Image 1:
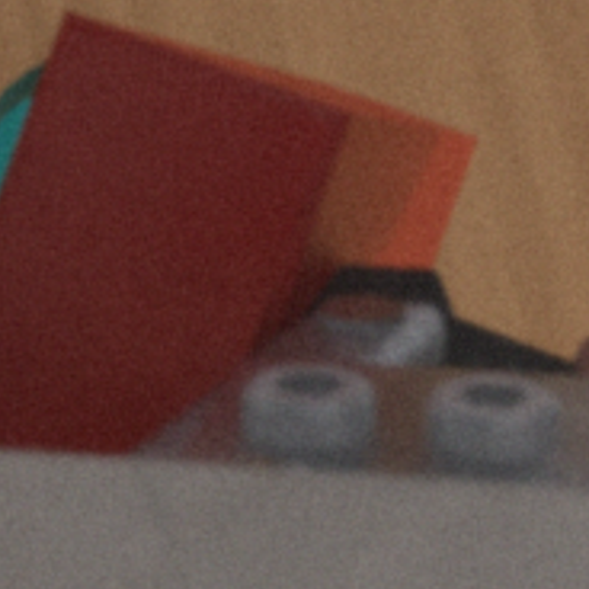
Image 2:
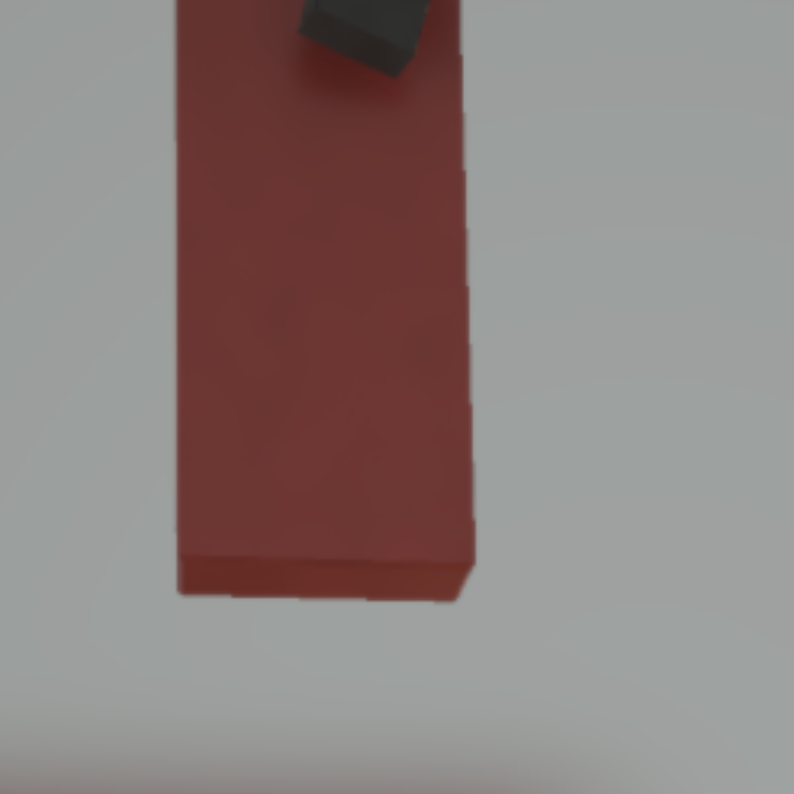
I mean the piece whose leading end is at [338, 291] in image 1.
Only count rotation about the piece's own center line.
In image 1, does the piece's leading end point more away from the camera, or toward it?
away

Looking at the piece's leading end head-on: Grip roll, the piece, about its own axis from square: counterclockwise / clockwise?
counterclockwise
